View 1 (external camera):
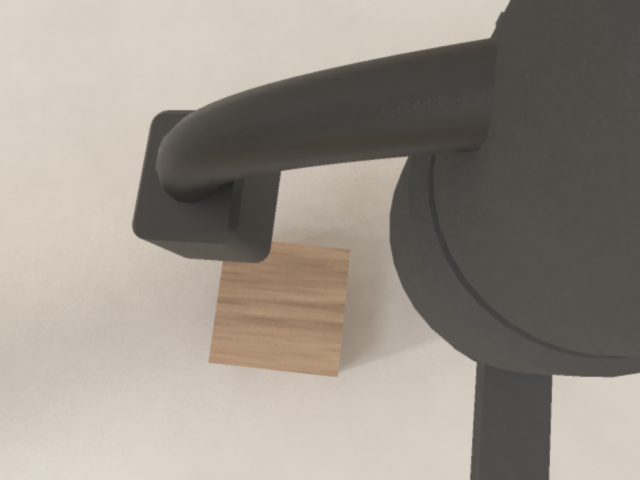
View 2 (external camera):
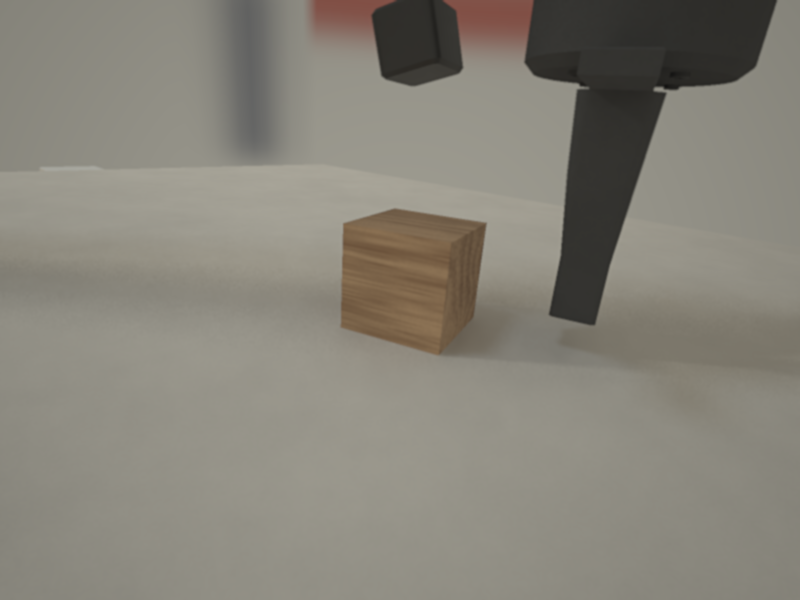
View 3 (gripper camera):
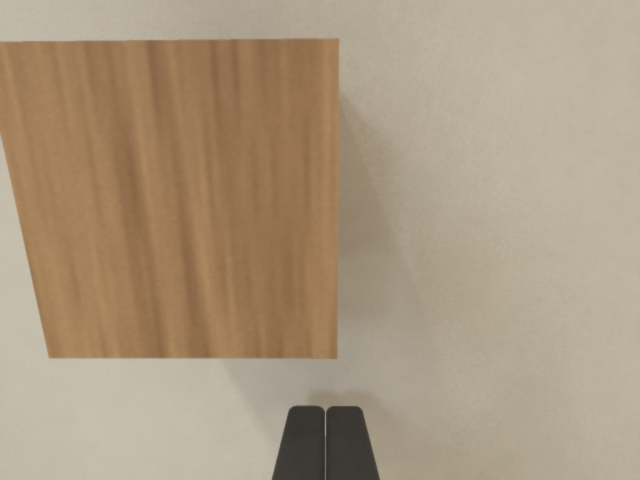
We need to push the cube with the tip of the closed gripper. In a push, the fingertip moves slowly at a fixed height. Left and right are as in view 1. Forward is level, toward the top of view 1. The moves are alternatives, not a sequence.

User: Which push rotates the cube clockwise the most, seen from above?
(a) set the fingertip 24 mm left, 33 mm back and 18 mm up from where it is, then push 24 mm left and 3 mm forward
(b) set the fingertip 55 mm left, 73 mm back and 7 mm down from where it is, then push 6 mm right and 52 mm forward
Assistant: (a)
